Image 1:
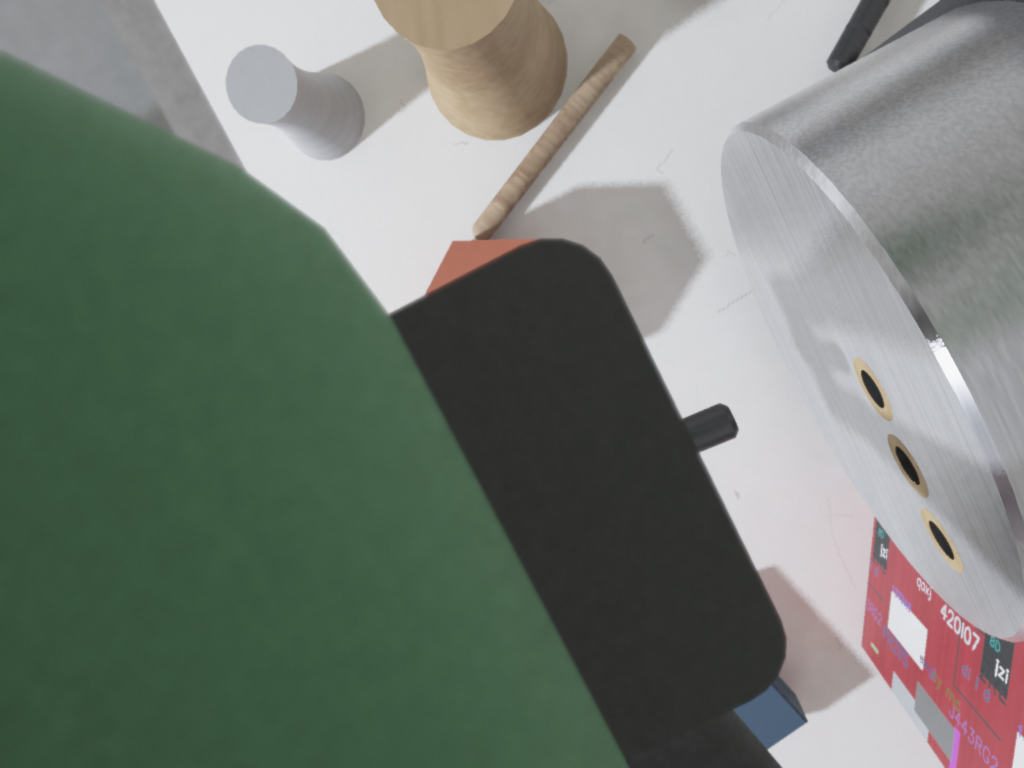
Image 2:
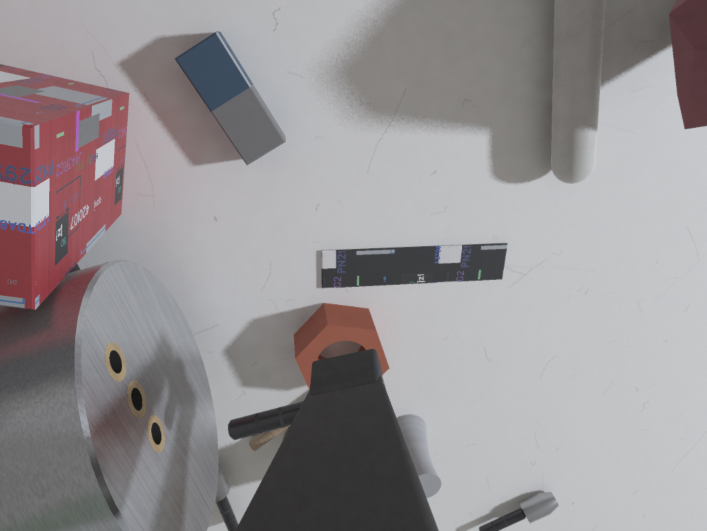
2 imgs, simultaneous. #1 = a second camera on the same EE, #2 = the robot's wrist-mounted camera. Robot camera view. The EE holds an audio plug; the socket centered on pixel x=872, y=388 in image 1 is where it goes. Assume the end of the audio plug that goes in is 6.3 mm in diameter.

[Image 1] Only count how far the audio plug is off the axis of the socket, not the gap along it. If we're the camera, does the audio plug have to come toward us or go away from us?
away from us

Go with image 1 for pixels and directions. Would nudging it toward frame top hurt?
Yes
